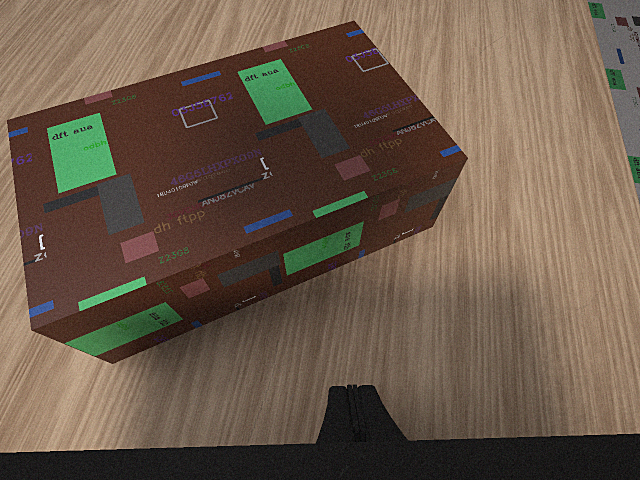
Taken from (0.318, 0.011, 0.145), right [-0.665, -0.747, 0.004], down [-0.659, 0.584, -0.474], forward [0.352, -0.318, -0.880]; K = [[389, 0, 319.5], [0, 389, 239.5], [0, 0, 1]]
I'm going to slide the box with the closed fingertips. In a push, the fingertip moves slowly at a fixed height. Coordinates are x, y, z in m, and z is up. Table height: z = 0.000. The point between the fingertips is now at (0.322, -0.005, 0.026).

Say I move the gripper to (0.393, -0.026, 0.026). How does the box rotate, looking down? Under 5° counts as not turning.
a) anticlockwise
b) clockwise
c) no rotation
c
